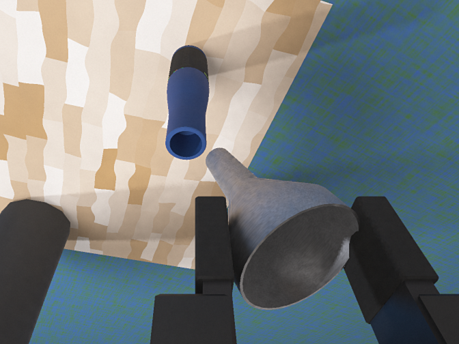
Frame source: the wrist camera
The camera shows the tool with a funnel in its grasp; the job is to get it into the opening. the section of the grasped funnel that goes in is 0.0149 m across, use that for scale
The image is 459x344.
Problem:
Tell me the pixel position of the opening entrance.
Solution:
[185, 144]
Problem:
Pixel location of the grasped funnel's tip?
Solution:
[217, 159]
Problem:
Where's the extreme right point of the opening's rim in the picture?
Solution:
[202, 144]
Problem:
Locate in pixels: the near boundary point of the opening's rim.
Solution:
[185, 130]
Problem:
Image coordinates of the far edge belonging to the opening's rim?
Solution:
[186, 157]
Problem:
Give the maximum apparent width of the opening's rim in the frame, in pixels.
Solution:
33 px
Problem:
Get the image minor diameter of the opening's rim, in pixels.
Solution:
26 px
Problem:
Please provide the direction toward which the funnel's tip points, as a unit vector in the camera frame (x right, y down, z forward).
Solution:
[-0.34, -0.46, 0.82]
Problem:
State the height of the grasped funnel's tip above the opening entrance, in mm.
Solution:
11.9 mm
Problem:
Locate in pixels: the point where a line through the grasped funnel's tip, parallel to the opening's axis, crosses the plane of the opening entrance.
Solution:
[216, 143]
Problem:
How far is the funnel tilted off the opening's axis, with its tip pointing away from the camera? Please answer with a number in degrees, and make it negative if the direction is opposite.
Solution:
8
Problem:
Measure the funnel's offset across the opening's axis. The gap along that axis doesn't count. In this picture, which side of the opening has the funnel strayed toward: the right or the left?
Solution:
It has strayed toward the right.
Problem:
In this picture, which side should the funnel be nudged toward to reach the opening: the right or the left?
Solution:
It should be nudged toward the left.
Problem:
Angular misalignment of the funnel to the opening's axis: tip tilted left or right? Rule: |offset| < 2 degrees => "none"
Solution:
Left
